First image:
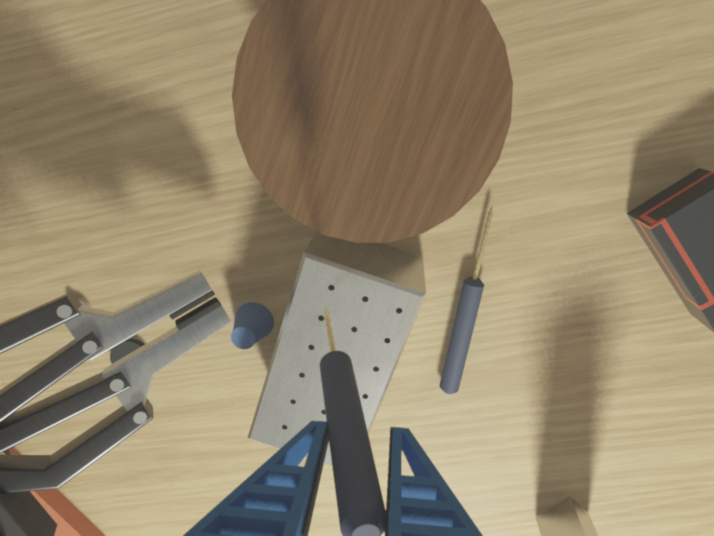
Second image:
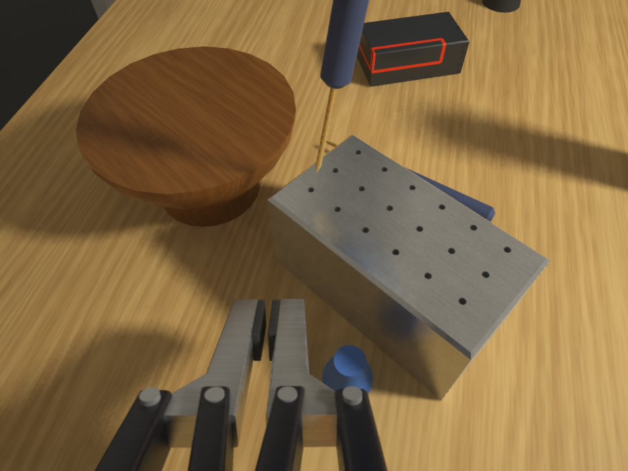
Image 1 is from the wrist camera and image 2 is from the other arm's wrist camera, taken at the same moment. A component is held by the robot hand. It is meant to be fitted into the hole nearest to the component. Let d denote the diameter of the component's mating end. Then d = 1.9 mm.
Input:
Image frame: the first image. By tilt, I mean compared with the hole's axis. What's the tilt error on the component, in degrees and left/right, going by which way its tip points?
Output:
14° left
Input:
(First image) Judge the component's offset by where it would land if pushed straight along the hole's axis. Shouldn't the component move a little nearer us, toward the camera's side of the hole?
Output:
Yes
